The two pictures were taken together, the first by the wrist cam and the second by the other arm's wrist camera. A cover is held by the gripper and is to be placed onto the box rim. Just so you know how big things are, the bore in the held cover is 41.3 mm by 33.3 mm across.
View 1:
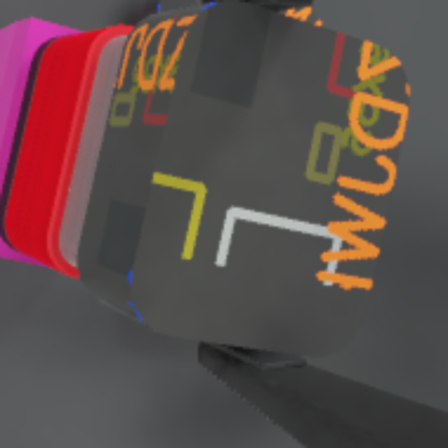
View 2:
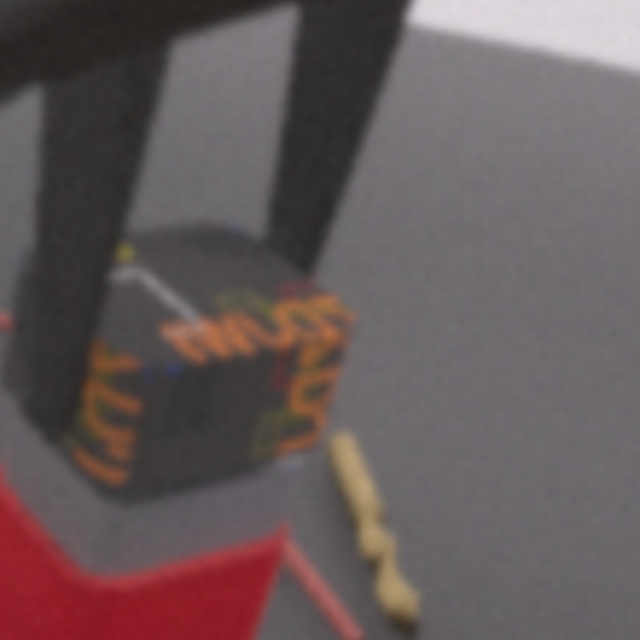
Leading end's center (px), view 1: [209, 174]
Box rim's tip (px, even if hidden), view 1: [199, 170]
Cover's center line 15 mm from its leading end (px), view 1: [256, 181]
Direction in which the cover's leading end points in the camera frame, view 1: [-0.39, 0.00, 0.92]
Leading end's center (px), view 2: [161, 407]
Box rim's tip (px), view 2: [159, 431]
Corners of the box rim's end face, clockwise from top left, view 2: [4, 399], [199, 362], [311, 463], [111, 511]
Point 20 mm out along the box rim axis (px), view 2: [184, 322]
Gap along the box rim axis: 4.3 mm
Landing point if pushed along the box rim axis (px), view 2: [156, 430]
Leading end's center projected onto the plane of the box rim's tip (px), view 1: [197, 172]
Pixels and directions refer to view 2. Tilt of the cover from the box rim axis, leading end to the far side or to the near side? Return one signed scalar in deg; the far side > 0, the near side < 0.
0
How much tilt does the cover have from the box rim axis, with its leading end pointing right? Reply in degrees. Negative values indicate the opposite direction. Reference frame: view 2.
0
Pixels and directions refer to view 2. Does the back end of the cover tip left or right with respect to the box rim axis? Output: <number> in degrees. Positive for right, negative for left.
0
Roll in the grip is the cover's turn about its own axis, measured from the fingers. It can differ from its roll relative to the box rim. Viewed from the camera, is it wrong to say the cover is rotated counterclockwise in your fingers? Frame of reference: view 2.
Yes
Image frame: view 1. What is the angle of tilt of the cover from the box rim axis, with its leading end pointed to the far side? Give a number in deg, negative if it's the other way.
0
